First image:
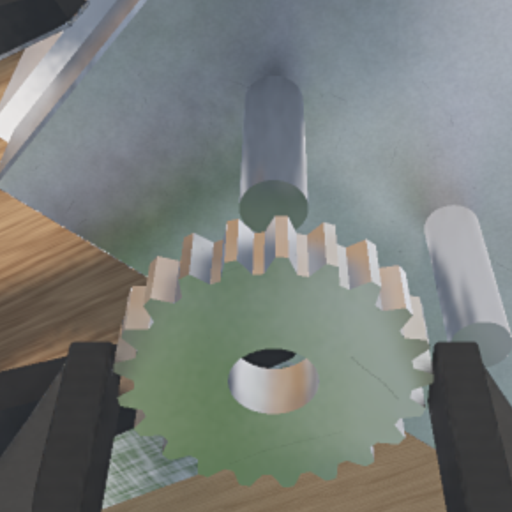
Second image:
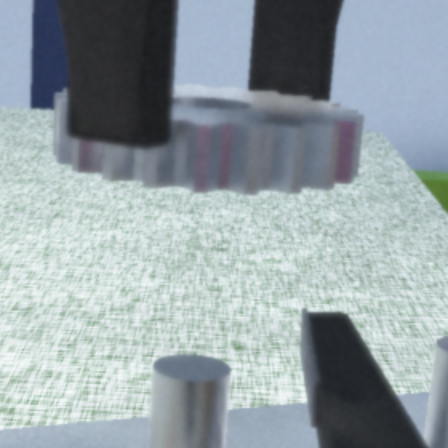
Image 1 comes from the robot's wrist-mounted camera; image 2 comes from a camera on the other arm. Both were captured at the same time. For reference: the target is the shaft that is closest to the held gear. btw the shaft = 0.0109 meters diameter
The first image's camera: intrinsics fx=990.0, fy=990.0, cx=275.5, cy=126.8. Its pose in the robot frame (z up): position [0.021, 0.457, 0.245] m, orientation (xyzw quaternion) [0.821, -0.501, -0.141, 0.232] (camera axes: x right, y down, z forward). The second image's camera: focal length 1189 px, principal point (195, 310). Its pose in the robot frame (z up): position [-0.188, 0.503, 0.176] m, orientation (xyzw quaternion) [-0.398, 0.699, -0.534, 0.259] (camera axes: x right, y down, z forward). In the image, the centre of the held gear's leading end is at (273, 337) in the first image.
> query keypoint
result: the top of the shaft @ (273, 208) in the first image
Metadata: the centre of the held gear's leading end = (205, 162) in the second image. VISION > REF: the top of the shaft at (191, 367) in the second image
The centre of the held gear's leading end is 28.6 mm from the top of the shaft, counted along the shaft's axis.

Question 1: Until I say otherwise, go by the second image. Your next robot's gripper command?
It's lined up and straight, so slide it straight on.
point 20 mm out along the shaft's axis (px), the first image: (273, 294)
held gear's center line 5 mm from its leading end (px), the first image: (273, 365)
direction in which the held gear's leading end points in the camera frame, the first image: [0.00, -0.52, 0.85]
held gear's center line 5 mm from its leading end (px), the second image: (208, 124)
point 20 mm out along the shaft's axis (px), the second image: (201, 226)
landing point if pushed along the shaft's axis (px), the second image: (191, 367)
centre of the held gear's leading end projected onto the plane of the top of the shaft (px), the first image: (273, 208)
